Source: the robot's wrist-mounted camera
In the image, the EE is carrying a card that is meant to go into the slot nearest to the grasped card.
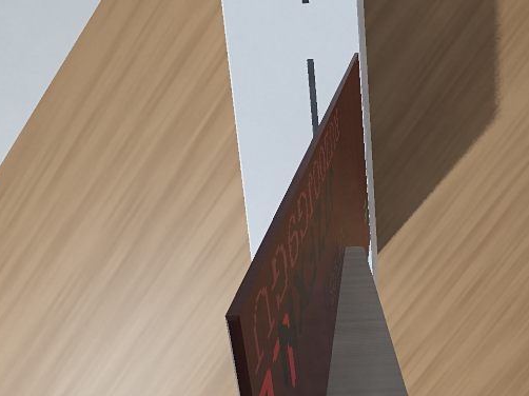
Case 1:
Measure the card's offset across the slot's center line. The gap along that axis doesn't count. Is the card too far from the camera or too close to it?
Too close to the camera, by 6.9 mm.

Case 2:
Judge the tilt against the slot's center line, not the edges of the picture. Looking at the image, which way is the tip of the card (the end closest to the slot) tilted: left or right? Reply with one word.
right

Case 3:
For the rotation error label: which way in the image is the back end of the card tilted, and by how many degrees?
Left, 2°

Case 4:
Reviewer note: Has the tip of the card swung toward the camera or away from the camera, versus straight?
The tip has swung 5° toward the camera.

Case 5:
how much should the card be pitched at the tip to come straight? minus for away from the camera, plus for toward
-5°

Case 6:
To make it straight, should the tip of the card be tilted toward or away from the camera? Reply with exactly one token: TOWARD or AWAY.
AWAY

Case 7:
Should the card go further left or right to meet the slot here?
left
